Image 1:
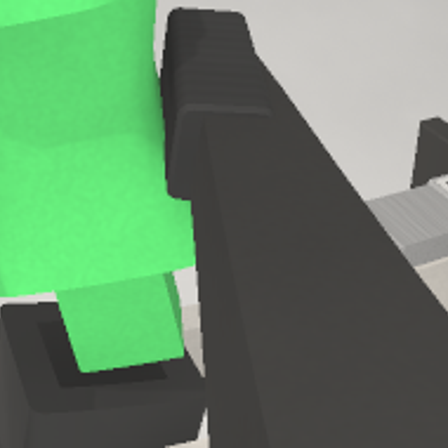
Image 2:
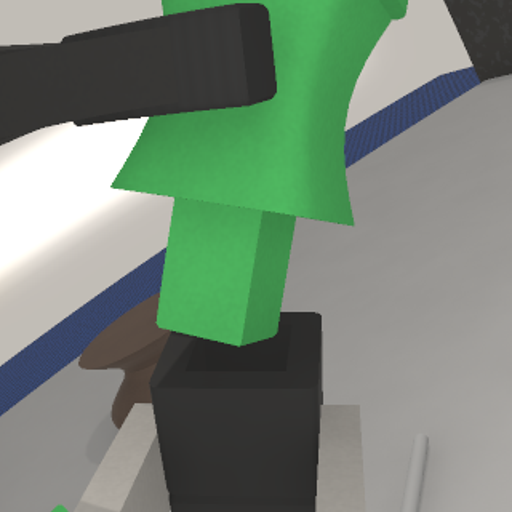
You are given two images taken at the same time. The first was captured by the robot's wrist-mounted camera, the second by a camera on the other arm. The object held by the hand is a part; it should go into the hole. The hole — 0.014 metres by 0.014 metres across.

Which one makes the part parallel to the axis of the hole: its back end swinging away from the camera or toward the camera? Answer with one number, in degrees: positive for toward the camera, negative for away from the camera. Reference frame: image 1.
2
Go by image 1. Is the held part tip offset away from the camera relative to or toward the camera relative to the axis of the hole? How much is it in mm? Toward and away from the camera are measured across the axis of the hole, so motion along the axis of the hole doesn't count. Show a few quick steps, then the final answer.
Image 1: leading end at [133, 338], hole at [100, 350]
Image 2: leading end at [217, 332], hole at [241, 346]
Let g be the gap along the axis, d the offset away from image 1's camera, and s the offset to the right in image 1
s ≈ 3.9 mm
In image 1 it looks 2.3 mm out along the axis: 0.77 g + 0.63 d - 0.01 s = 2.3
In image 2 it looks 2.3 mm out along the axis: 0.88 g - 0.25 d - 0.4 s = 2.3
Solving: g = 4.0 mm, d = -1.2 mm
Answer: toward, 1.2 mm
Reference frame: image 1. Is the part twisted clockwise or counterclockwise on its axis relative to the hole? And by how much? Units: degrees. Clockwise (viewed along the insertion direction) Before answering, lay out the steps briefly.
Across its leading end, its midline runs from [86, 346] to [180, 330]
Matched to the hole, that would run from [88, 353] to [178, 323]
So it's rolled about 18° clockwise
Answer: clockwise, 18 degrees
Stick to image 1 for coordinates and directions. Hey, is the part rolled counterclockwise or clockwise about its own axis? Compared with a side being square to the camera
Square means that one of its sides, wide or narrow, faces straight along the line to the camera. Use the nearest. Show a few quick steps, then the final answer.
Across its leading end, its midline runs from [86, 346] to [180, 330]
Square to the camera, that would run from [87, 350] to [180, 326]
So it's rolled about 9° clockwise
Answer: clockwise
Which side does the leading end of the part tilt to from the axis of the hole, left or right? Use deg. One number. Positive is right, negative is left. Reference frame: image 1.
21
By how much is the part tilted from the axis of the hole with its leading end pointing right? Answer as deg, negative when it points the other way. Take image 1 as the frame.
21
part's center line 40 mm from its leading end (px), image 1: [56, 58]
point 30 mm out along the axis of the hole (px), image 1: [133, 160]
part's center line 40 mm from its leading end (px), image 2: [266, 48]
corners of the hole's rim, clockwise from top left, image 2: [202, 325], [292, 324], [286, 371], [185, 371]
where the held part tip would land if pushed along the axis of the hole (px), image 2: [220, 357]
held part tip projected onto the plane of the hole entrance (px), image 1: [129, 361]
